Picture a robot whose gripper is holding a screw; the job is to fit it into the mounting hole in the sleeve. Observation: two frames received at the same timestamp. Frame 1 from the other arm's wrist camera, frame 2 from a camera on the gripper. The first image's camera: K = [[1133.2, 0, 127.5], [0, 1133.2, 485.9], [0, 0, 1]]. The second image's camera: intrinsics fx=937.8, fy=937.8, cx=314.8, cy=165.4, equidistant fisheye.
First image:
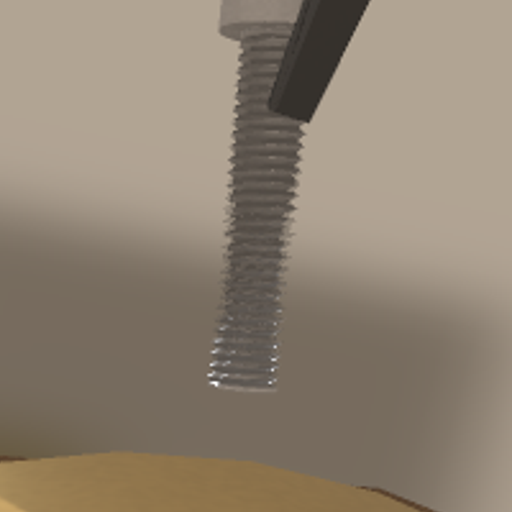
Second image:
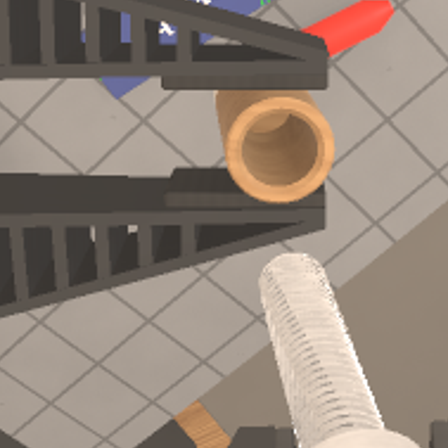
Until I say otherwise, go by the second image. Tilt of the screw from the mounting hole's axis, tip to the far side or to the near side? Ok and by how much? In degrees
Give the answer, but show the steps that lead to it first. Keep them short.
Tip at (291, 280)
30 mm back along its center line: (329, 400)
If it were straight, that would be at (323, 385)
The difference has a component of 16.4 px to the far side
At about 7.15 px/mm, that's 16.4 / 7.15 = 2.3 mm
Its tail end leans asin(2.3 / 30) = 4° that way, so its tip points to the near side
So: 4° to the near side

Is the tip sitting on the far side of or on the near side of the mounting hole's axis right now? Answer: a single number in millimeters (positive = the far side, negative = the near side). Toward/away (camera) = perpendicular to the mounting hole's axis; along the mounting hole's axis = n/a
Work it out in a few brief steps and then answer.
The second image: tip at (291, 280), mounting hole at (280, 151)
The first image: tip at (242, 388), mounting hole at (121, 464)
Let g be the gap along the axis, d the offset away from the second image's camera, and s the offset to the right in the second image
s ≈ -4.5 mm
In the second image it looks 18.0 mm out along the axis: 0.3 g + 0.95 d + 0.05 s = 18.0
In the first image it looks 10.6 mm out along the axis: 0.98 g + 0.06 d + 0.19 s = 10.6
Solving: g = 10.7 mm, d = 15.8 mm
So: +15.8

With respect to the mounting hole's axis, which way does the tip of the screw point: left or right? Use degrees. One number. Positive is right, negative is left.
0
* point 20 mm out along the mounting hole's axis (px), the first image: (123, 319)
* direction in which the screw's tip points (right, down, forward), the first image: [-0.08, 0.98, 0.19]
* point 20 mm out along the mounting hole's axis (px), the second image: (297, 195)
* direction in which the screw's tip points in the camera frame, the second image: [-0.17, -0.36, 0.92]
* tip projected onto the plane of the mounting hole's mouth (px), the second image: (283, 252)
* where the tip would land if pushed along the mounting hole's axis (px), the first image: (239, 465)

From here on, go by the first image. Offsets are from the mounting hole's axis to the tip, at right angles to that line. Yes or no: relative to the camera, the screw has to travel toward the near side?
Yes
